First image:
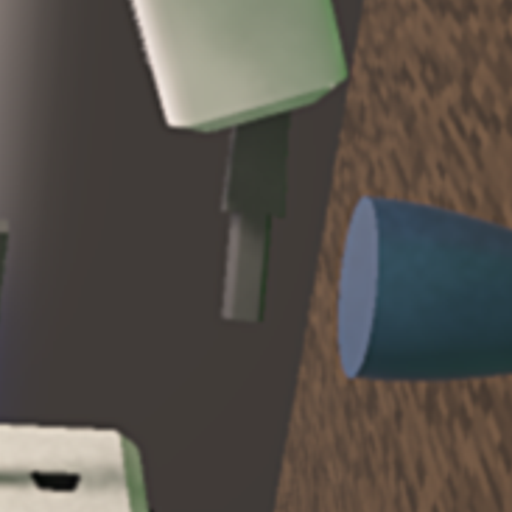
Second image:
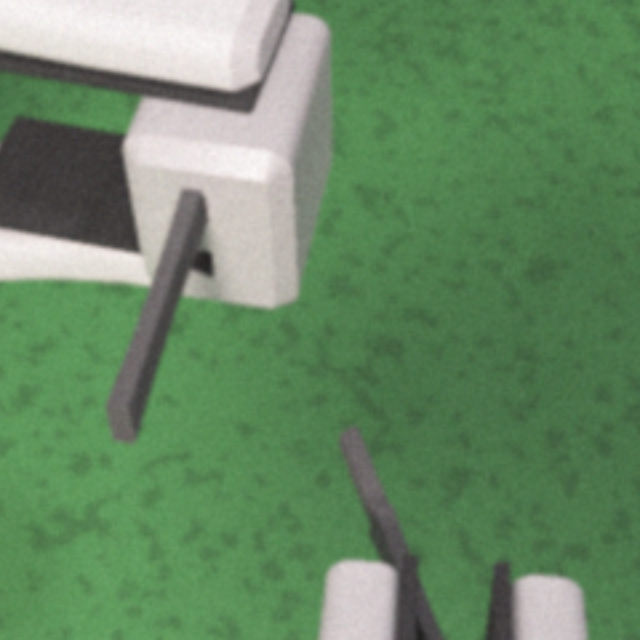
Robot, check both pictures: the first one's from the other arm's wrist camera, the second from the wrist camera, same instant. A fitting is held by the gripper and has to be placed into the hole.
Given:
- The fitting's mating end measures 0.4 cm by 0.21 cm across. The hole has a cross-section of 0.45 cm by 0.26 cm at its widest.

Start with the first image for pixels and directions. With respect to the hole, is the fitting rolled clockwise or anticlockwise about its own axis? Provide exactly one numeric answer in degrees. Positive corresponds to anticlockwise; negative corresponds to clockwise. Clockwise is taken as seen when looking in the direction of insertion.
-5
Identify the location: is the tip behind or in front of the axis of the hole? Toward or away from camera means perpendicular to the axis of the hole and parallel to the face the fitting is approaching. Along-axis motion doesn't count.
Behind
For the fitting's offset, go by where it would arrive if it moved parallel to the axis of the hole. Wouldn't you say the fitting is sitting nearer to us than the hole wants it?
No
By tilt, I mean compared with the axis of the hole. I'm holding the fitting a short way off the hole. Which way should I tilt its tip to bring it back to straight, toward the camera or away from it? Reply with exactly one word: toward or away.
away
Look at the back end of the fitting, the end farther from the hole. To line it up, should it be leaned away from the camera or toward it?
Toward it
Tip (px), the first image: (243, 320)
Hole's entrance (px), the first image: (56, 481)
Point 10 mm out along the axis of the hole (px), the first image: (64, 392)
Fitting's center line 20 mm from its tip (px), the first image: (260, 123)
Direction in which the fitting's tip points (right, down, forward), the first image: [-0.10, 0.99, -0.06]
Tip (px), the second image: (347, 436)
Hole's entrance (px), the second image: (201, 262)
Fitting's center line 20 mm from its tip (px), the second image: (410, 594)
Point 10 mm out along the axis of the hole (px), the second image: (177, 336)
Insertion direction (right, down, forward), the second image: [0.15, -0.73, 0.66]
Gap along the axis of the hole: 7.3 mm
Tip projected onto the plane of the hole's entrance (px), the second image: (358, 383)
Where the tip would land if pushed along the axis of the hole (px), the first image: (233, 380)
